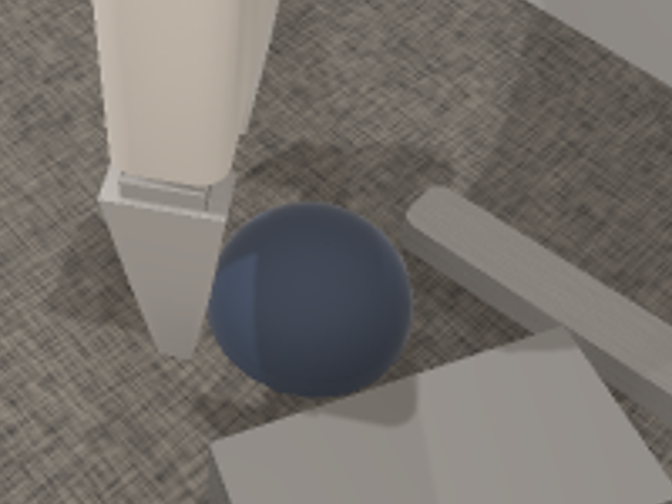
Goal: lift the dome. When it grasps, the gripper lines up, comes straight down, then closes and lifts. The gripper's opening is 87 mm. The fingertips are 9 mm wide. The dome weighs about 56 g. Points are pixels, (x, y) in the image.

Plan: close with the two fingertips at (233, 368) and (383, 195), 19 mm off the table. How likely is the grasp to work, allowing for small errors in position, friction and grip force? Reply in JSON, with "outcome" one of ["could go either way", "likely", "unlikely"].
{"outcome": "could go either way"}
